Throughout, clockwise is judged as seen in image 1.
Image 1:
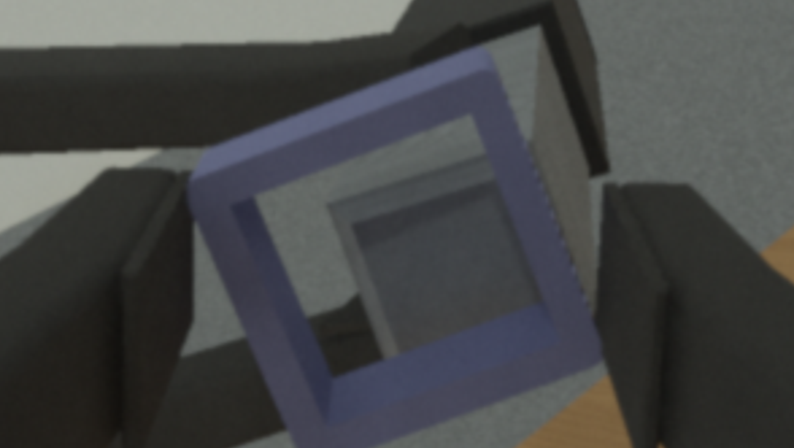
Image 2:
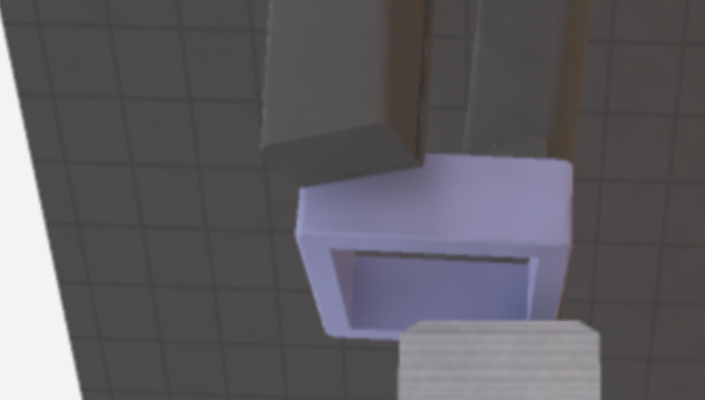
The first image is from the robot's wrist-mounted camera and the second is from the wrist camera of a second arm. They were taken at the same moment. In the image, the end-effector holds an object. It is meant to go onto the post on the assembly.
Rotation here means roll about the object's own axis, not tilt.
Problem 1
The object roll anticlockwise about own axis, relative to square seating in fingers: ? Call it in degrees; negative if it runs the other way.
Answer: 23
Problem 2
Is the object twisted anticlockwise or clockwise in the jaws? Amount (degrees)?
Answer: anticlockwise, 23°
